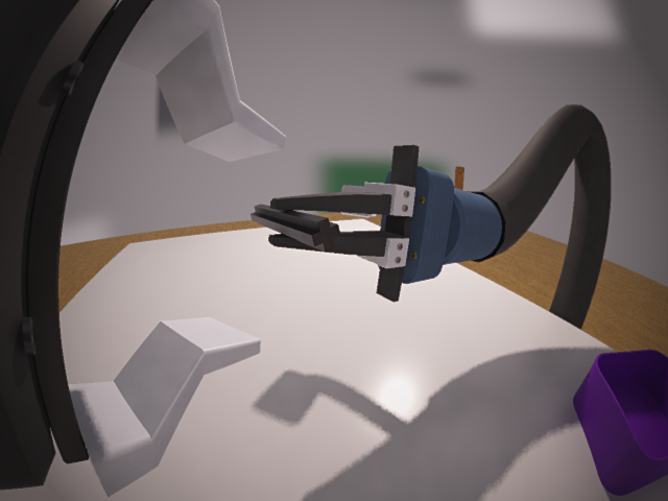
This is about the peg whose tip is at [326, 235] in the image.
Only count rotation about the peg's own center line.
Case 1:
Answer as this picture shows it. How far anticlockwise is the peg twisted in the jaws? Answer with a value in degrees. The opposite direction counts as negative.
+20

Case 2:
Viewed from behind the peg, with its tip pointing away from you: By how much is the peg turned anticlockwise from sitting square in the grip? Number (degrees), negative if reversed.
-20

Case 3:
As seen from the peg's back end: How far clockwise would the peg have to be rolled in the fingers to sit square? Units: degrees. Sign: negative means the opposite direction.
-20

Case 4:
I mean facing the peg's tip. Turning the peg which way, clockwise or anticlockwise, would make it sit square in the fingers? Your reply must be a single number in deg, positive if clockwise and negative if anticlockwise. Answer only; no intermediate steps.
+20
